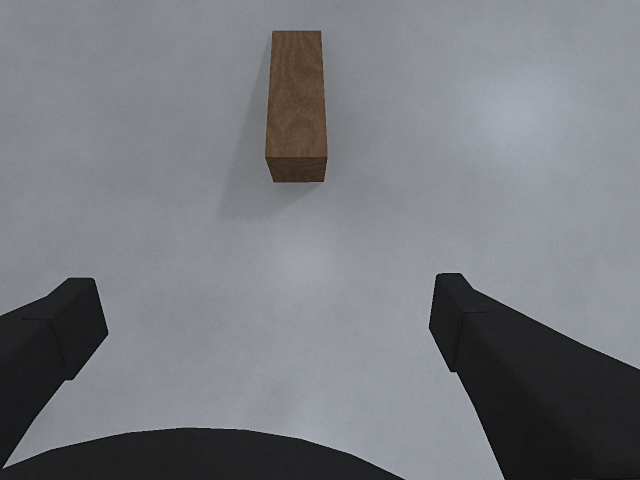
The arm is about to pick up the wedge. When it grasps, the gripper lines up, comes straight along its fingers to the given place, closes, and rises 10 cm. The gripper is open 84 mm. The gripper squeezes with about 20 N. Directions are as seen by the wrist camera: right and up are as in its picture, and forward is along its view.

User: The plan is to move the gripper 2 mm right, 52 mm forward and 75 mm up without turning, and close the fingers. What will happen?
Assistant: It's held firmly, and lifts cleanly.

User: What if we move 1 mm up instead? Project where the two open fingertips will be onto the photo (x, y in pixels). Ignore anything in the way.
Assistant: [103, 304] and [431, 299]

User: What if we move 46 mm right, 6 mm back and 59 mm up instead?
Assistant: [280, 61] and [624, 63]

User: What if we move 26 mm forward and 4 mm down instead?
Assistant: [149, 304] and [407, 300]
